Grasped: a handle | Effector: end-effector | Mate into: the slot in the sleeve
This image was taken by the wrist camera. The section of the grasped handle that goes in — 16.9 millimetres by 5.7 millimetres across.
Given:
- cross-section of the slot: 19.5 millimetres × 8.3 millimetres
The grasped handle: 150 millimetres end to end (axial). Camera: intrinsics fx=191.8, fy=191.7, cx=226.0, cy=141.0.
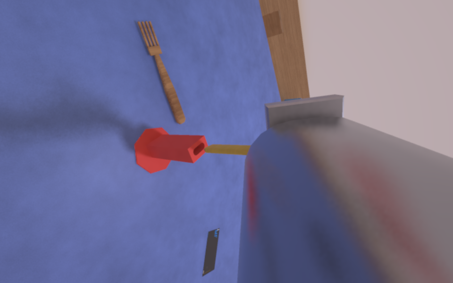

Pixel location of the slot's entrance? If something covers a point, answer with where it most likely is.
[199, 148]
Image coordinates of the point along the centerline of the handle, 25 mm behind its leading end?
[226, 149]
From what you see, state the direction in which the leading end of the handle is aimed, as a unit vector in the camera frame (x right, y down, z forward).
[-0.84, -0.01, 0.54]
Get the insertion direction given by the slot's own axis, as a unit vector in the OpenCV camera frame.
[-0.82, -0.04, 0.57]
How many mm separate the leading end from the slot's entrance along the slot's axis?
9.1 mm
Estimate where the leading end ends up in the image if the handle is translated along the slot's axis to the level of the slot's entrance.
[200, 147]
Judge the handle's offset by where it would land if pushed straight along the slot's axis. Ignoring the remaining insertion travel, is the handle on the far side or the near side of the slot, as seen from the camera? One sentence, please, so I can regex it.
It is on the far side.
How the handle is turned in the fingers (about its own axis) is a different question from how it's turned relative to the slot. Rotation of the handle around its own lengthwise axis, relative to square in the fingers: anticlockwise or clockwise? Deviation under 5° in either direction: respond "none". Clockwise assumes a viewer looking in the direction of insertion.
none
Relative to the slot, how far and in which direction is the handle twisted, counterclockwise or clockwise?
It's twisted 12.7° clockwise.
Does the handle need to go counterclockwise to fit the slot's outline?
Yes
